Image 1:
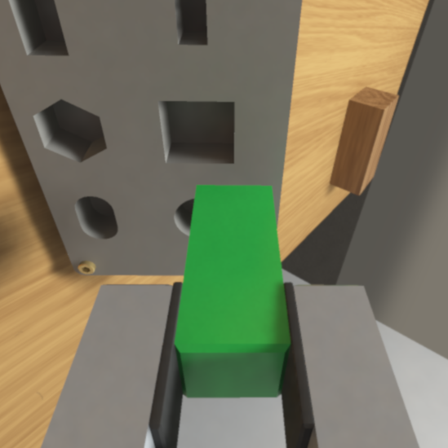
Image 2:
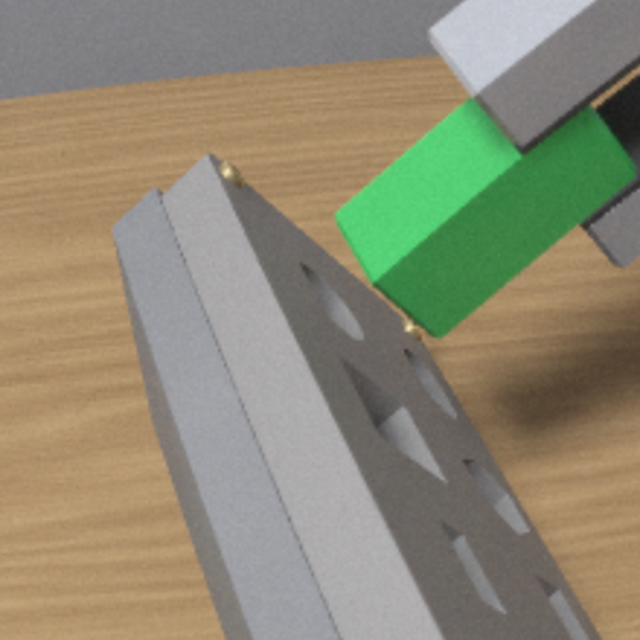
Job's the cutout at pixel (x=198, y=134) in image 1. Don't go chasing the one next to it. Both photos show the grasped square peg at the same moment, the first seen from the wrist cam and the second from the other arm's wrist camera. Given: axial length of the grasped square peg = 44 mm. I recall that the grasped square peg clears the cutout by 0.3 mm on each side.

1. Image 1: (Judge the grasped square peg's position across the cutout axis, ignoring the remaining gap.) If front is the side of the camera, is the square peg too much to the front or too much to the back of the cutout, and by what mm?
Too much to the back, 15.4 mm.
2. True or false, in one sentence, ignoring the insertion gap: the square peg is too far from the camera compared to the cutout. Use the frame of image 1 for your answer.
True, it is too far from the camera.
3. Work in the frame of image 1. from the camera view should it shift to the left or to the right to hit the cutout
to the left
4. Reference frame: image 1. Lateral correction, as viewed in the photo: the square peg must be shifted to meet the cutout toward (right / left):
Left
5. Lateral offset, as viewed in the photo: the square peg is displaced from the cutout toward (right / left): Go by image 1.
Right
